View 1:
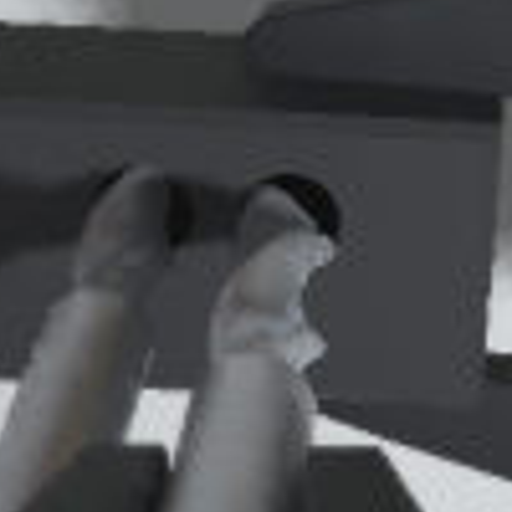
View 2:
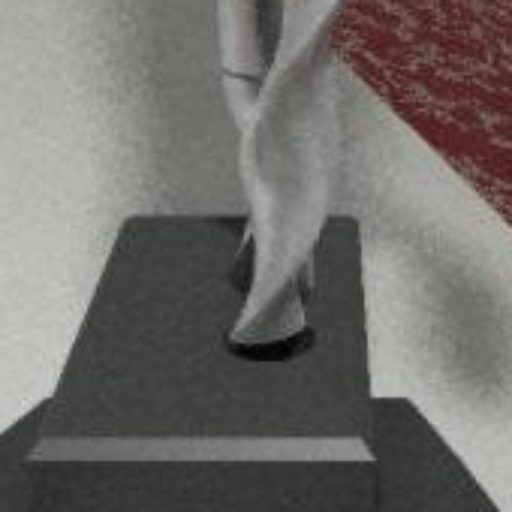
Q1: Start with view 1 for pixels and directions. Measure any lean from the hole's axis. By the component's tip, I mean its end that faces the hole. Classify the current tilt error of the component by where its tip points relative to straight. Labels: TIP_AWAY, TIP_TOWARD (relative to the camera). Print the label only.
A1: TIP_AWAY
